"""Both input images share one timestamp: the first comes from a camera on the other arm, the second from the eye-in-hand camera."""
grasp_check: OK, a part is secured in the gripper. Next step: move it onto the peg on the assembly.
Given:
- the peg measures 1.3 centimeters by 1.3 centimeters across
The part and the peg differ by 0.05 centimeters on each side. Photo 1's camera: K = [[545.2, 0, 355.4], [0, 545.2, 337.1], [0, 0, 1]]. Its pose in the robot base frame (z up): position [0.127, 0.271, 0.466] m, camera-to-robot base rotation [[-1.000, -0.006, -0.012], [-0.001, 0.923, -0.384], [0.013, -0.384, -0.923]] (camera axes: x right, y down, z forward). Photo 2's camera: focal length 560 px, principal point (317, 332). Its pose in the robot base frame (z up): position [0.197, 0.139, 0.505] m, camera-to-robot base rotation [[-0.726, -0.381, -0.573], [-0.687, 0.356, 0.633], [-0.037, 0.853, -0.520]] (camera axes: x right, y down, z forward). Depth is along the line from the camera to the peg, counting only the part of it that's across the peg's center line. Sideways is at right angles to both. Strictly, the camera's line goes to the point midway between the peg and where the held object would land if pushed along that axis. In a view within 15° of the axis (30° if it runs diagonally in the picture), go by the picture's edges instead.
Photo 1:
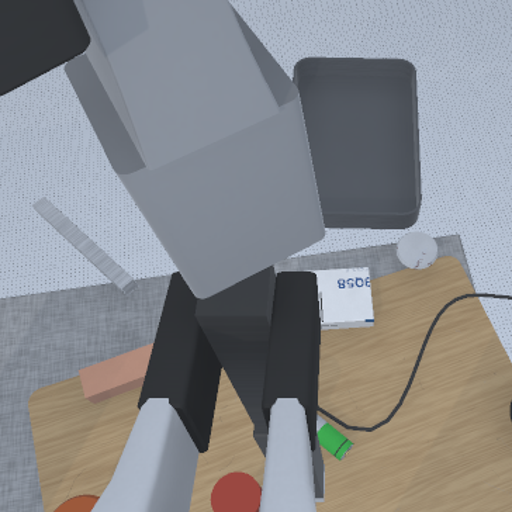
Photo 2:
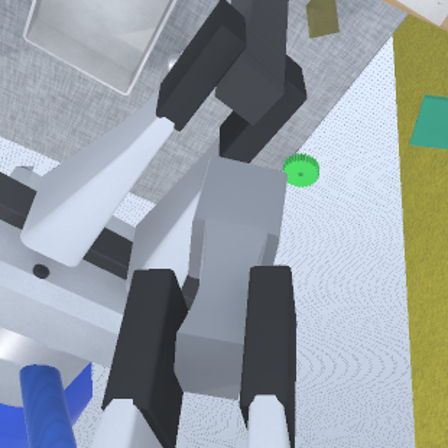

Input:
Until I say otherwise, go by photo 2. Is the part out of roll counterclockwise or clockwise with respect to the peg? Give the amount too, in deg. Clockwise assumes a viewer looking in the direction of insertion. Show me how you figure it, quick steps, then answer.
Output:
Across its leading end, its midline runs from (206, 185) to (281, 202)
Matched to the peg, that would run from (213, 171) to (273, 214)
So it's rolled about 30° counterclockwise
So: Counterclockwise, 30°
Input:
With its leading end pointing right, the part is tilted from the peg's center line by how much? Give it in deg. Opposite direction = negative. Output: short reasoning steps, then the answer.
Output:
Leading end at (244, 193)
50 mm back along its center line: (211, 358)
If it were straight, that would be at (227, 364)
The difference has a component of 15.6 px left
At about 5.14 px/mm, that's 15.6 / 5.14 = 3.0 mm
Its back end leans asin(3.0 / 50) = 3° that way, so its leading end points right
So: +3
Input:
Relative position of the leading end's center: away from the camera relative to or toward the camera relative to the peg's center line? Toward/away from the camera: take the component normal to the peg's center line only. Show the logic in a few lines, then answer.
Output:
Photo 2: leading end at (244, 193), peg at (248, 95)
Photo 1: leading end at (236, 220), peg at (234, 285)
Let g be the gap along the axis, d the offset away from photo 2's camera, and s the offset to the right in photo 2
s ≈ 1.7 mm
In photo 2 it looks 22.7 mm out along the axis: 0.54 g + 0.84 d - 0.01 s = 22.7
In photo 1 it looks 8.1 mm out along the axis: 0.57 g - 0.81 d + 0.14 s = 8.1
Solving: g = 27.3 mm, d = 9.5 mm
So: Away
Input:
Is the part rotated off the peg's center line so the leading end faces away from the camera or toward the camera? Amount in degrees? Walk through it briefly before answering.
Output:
If it were straight, the part would be seen about 42° from end-on
It's seen about 40° from end-on
Its back end leans 42 - 40 = 2° toward the camera, so its leading end points away from the camera
So: Away, 2°
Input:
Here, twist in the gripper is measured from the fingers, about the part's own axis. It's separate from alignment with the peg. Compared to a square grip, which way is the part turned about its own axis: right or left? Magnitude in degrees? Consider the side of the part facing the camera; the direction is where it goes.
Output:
Right, 15°
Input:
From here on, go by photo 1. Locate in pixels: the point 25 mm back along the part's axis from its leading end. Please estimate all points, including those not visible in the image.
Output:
(166, 53)
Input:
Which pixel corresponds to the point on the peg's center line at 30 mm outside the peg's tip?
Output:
(190, 168)
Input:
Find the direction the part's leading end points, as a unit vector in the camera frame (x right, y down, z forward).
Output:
[0.07, 0.45, 0.89]
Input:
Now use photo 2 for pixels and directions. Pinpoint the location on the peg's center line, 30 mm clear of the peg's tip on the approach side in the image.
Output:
(240, 169)
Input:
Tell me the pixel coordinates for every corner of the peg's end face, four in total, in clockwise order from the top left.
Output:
(244, 61), (283, 94), (253, 125), (214, 96)
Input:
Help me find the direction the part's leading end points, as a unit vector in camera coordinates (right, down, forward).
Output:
[0.05, -0.79, 0.61]
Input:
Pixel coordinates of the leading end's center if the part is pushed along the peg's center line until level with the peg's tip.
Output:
(251, 127)
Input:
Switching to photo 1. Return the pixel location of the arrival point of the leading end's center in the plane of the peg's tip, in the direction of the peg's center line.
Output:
(265, 318)
